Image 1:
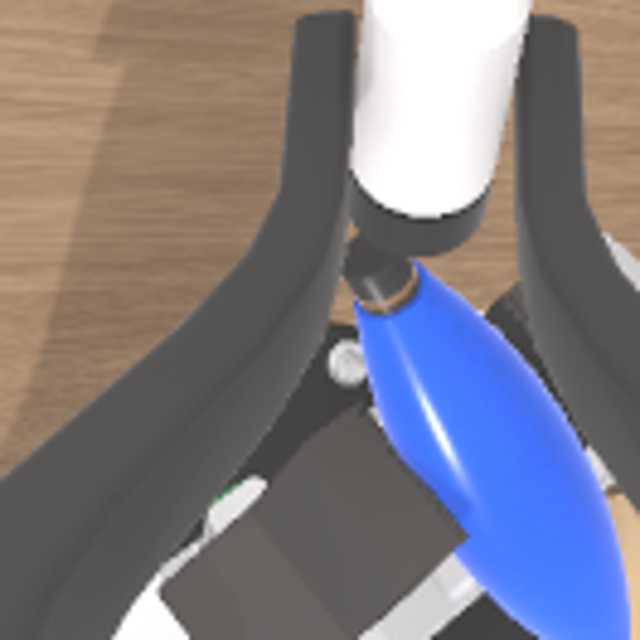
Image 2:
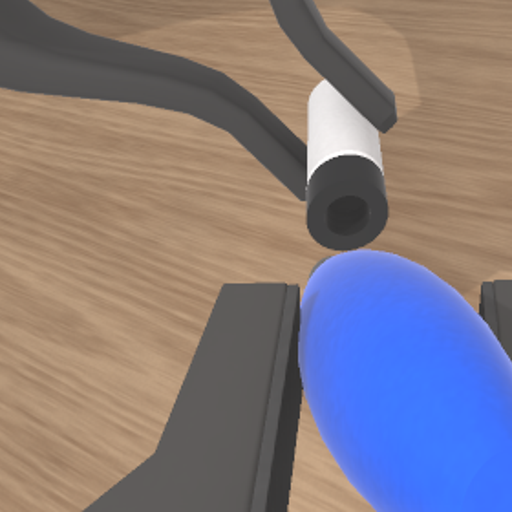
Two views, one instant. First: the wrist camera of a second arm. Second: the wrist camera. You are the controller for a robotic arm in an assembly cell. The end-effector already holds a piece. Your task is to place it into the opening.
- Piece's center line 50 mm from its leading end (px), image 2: [461, 449]
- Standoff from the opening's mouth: 9.3 mm

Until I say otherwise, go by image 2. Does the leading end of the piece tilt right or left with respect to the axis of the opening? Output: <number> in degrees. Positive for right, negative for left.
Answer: -10
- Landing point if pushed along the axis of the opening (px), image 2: [328, 229]
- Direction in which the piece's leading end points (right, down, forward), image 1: [-0.38, -0.72, -0.58]
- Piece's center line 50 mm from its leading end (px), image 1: [569, 587]
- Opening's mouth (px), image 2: [347, 215]

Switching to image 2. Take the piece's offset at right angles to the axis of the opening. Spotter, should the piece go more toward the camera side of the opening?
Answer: Yes

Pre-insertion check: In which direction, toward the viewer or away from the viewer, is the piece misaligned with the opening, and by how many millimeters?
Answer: Away from the viewer, 1.8 mm
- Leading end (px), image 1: [367, 252]

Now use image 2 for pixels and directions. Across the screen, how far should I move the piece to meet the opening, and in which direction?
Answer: 2.7 mm to the right

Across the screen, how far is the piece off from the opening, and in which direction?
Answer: 2.7 mm to the left
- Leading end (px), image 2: [329, 280]
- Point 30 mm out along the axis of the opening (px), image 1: [388, 358]
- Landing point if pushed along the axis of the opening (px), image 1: [375, 197]

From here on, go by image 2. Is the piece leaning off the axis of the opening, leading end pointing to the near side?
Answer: No
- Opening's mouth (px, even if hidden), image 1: [415, 194]
